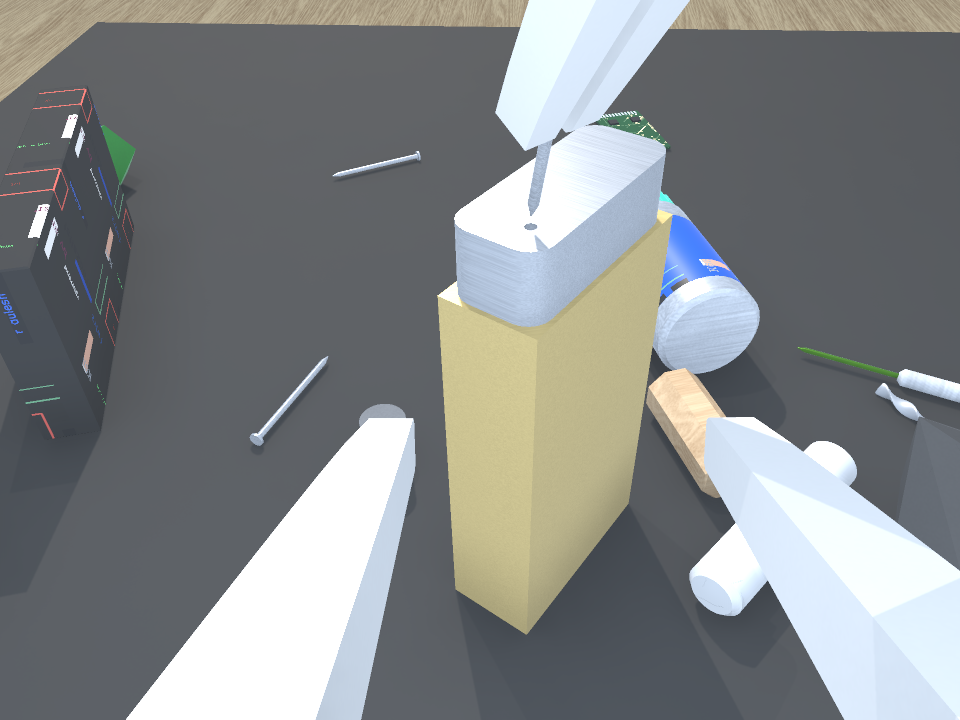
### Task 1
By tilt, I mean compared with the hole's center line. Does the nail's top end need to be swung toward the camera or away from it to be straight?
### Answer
The top end needs to be swung away from the camera.
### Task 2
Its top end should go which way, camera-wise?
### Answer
Away from the camera.
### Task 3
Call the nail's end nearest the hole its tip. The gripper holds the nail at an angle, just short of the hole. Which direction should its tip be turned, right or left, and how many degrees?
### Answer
Right, 7 degrees
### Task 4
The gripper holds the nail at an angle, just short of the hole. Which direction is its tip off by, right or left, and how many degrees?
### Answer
Left, 7 degrees
